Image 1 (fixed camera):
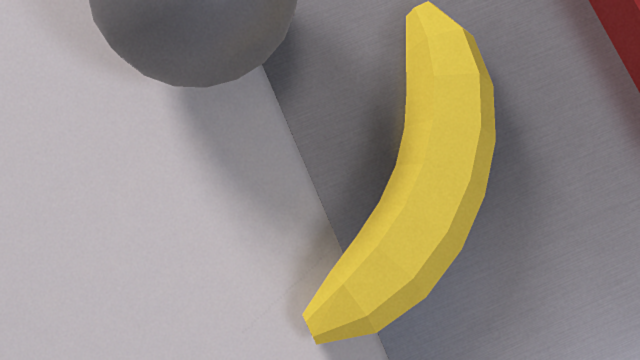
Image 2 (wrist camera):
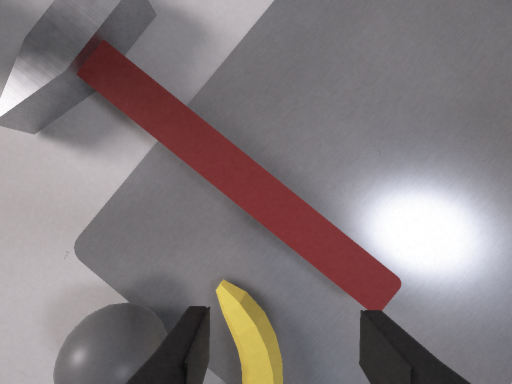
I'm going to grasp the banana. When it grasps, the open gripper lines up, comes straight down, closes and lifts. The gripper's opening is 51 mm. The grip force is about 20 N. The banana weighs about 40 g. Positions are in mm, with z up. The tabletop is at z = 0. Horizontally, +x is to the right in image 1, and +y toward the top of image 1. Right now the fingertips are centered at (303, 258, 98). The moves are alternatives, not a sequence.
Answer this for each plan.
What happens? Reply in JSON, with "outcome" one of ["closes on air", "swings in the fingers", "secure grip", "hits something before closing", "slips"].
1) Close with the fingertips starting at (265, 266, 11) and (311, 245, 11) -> {"outcome": "slips"}
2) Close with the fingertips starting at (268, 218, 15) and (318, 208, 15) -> {"outcome": "hits something before closing"}
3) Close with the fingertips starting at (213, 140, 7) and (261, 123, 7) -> {"outcome": "closes on air"}
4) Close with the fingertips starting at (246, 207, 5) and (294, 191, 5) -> {"outcome": "secure grip"}
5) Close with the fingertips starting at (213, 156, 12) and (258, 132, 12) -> {"outcome": "closes on air"}
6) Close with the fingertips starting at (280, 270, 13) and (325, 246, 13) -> {"outcome": "hits something before closing"}
